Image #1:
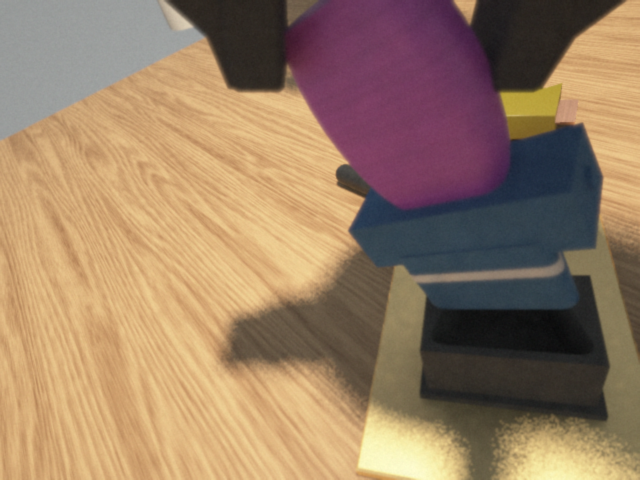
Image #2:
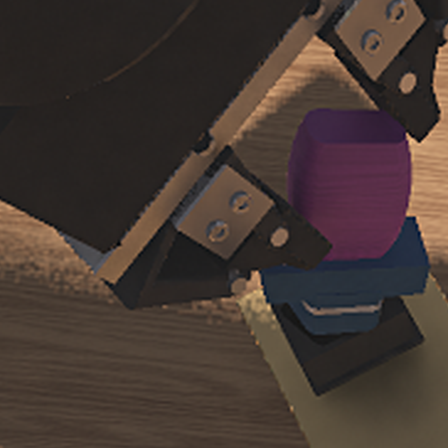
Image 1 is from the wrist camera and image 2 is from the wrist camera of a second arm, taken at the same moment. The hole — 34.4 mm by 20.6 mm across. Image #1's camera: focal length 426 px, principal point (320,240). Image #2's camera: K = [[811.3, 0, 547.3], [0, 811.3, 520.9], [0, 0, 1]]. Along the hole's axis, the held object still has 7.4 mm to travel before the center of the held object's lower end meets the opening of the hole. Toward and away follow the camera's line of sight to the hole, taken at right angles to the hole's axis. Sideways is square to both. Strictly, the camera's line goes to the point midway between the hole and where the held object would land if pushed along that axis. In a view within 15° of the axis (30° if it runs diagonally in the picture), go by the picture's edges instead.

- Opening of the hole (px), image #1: (505,312)
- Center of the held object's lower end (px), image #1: (505,277)
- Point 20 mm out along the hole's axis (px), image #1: (507,255)
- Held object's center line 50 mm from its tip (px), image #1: (402,106)
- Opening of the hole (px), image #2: (337,307)
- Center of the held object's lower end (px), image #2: (337,308)
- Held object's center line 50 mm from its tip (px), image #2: (349,193)
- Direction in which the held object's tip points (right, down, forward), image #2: [-0.29, 0.38, 0.88]
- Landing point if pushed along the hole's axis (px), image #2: (343,319)
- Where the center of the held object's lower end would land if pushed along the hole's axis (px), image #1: (505,296)
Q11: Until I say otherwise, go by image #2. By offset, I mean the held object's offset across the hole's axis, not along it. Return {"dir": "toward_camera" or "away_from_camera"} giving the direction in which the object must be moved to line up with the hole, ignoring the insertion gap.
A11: {"dir": "away_from_camera"}
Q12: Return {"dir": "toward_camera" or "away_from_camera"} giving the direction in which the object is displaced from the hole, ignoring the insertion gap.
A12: {"dir": "toward_camera"}
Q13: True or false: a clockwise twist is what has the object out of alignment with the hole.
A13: True
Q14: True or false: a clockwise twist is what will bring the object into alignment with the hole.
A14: False
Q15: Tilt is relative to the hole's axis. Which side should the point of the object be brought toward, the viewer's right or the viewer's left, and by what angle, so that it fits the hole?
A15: The viewer's right, 21°
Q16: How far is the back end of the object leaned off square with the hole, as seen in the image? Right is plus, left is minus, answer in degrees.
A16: 21°
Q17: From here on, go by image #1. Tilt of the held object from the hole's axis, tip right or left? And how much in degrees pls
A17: Right, 21°
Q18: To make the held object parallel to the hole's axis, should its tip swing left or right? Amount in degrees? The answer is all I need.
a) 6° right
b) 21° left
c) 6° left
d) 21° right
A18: b
